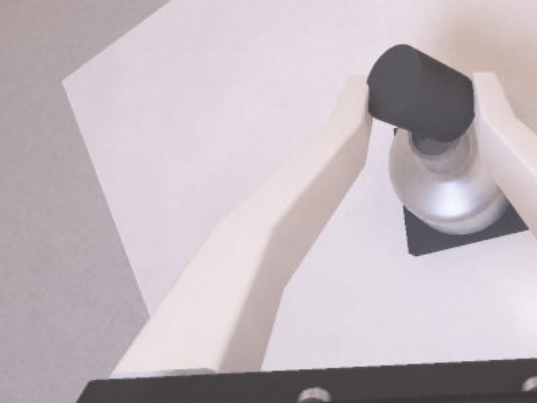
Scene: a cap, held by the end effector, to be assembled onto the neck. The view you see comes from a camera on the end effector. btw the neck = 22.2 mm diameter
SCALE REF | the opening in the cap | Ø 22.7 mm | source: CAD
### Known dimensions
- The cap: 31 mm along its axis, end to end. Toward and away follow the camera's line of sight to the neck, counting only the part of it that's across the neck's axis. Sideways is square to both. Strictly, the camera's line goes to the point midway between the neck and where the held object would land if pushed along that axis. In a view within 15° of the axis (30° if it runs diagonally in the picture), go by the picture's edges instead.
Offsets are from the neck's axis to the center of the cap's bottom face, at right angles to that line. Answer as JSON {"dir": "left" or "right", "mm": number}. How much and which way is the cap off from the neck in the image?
{"dir": "right", "mm": 10}
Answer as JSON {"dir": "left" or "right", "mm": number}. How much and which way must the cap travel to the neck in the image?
{"dir": "left", "mm": 10}
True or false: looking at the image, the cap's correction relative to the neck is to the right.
False
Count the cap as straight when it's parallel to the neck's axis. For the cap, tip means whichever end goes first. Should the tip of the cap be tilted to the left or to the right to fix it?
The tip should be tilted to the left.
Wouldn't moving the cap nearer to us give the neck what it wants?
Yes
